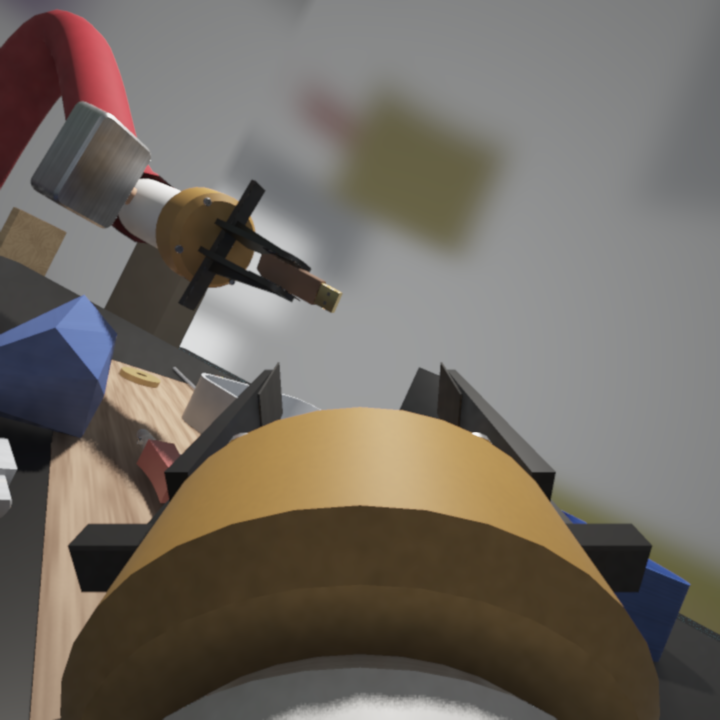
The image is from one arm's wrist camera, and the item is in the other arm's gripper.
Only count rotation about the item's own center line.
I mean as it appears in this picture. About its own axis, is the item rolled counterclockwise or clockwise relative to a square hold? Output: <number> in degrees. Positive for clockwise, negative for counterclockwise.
-19
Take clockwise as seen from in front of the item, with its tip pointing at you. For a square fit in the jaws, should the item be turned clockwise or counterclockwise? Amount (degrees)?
clockwise, 19°
